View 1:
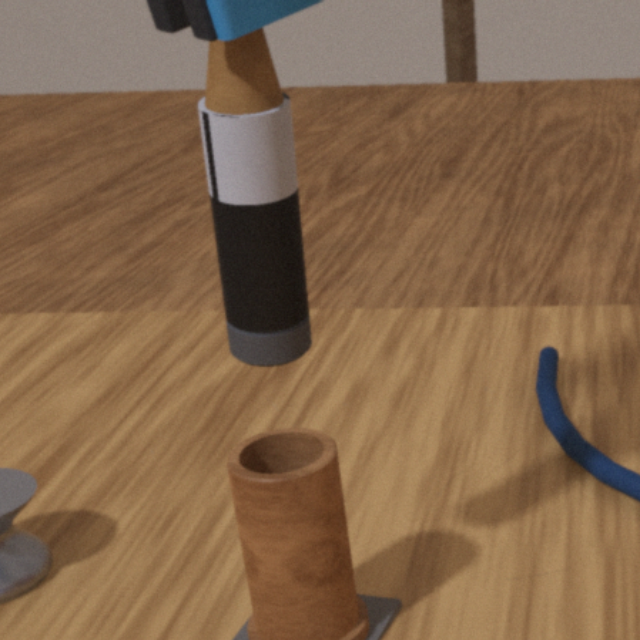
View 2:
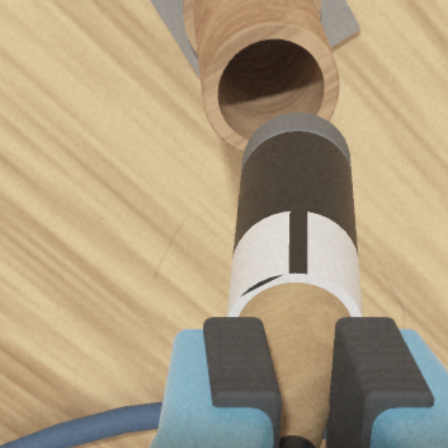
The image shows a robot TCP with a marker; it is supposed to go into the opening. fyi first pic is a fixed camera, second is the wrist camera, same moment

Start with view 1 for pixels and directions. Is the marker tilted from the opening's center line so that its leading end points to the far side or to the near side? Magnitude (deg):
far side, 6°
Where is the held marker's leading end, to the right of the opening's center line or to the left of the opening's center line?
right
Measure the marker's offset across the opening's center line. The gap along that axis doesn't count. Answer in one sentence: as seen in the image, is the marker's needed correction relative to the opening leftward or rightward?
Its needed correction is leftward.
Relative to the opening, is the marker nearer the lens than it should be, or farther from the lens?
Farther
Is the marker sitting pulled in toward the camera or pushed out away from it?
Pushed out away from the camera, 3 mm.
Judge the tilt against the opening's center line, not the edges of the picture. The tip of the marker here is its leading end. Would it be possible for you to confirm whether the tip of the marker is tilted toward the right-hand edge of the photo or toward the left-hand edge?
It is tilted toward the left-hand edge.
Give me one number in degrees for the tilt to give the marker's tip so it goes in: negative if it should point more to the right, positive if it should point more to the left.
-2°
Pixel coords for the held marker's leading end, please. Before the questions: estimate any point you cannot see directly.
[271, 348]
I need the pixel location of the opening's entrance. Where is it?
[281, 452]
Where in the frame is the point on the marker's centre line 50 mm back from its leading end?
[245, 115]
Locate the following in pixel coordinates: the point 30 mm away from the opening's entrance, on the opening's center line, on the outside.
[261, 323]
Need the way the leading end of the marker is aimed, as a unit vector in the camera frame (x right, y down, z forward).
[0.01, 0.84, 0.54]
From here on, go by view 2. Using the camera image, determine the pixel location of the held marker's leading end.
[296, 162]
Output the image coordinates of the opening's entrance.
[270, 92]
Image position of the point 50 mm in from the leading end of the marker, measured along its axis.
[294, 324]
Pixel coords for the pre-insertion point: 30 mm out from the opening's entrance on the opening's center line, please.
[288, 166]
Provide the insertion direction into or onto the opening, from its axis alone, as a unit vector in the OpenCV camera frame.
[0.00, -0.62, 0.79]
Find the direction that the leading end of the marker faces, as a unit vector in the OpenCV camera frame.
[0.11, -0.60, 0.79]
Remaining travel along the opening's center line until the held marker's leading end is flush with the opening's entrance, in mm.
23 mm
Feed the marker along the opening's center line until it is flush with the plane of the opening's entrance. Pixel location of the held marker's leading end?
[282, 106]
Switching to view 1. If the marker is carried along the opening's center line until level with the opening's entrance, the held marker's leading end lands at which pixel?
[286, 445]
